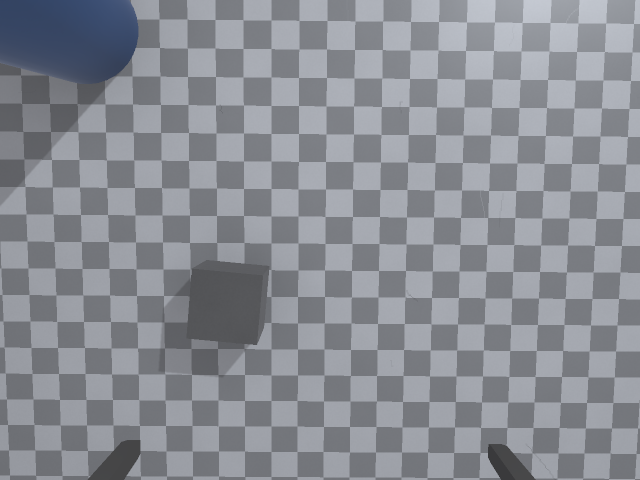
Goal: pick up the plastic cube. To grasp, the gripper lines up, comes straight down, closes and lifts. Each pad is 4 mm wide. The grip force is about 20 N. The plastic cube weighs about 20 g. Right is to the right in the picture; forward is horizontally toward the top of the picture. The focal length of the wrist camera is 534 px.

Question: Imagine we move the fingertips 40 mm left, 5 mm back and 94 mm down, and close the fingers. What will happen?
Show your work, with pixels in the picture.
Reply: Open fingertips: (120, 353) and (322, 355)
Their height above the table: 16 mm
Way in: clear.
Between the pads: nothing. They close 6 mm to the side of it.
Answer: The fingers miss it, and close on air.

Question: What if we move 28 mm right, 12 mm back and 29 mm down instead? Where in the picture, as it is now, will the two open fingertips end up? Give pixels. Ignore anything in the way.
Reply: (268, 439) and (551, 442)

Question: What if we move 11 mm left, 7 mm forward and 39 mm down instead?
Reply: (144, 369) and (414, 372)

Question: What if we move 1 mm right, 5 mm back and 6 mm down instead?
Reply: (152, 453) and (484, 456)

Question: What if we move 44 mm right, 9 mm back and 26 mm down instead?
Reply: (320, 434) and (607, 437)
